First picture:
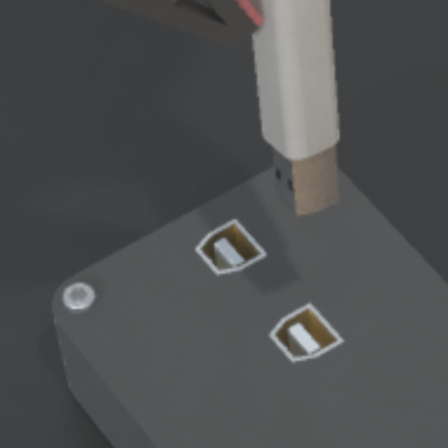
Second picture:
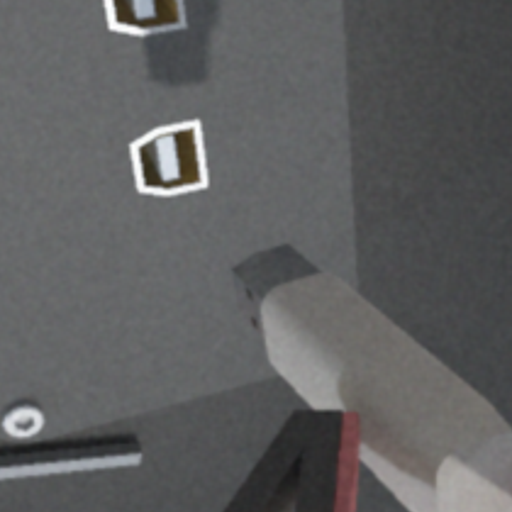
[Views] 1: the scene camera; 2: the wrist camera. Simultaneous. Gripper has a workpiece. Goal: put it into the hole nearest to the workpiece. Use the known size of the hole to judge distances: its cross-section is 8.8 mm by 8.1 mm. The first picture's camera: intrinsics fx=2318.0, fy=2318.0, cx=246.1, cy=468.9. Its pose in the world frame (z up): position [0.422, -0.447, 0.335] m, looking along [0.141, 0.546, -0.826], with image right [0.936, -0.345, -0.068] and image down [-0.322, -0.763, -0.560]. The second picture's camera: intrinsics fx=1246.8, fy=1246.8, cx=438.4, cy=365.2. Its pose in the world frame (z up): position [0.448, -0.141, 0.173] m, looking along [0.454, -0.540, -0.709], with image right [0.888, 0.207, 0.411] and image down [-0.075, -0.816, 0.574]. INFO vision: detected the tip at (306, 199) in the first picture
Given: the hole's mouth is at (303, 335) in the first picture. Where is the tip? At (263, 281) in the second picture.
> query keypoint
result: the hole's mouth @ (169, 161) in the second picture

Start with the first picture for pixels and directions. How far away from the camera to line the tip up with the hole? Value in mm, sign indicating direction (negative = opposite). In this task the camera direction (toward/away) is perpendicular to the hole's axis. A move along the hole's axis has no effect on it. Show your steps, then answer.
The first picture: tip at (306, 199), hole at (303, 335)
The second picture: tip at (263, 281), hole at (169, 161)
Let g be the gap along the axis, d the offset away from the first picture's camera, and s the offset to the right in the first picture
s ≈ 2.1 mm
In the first picture it looks 21.4 mm out along the axis: 0.61 g + 0.79 d = 21.4
In the second picture it looks 17.2 mm out along the axis: 0.51 g - 0.56 d + 0.65 s = 17.2
Solving: g = 32.9 mm, d = 1.7 mm
So: -1.7

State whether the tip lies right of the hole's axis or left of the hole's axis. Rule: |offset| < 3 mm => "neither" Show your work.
Tip at (306, 199), hole at (303, 335)
Gap along the axis ≈ 33.0 mm
Pushed straight in, it lands at (315, 326)
Its miss has a component of 12.2 px right
Scale that way ≈ 5.88 px/mm
Offset = 12.2 / 5.88 = 2.1 mm
So: neither

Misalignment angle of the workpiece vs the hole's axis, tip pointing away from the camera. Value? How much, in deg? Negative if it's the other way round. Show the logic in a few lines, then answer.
If it were straight, the workpiece would be seen about 41° from end-on
It's seen about 52° from end-on
Its tail end leans 52 - 41 = 11° farther from the camera, so its tip points closer to the camera
So: -11
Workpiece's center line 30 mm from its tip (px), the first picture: (292, 40)
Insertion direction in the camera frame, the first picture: [0.07, 0.56, 0.83]
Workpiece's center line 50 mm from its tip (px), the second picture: (479, 485)
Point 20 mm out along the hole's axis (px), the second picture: (210, 234)
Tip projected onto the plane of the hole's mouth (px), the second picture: (188, 154)

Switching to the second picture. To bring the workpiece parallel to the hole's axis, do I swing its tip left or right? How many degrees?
Right, 8°

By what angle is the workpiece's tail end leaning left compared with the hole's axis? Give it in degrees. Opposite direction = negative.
-8
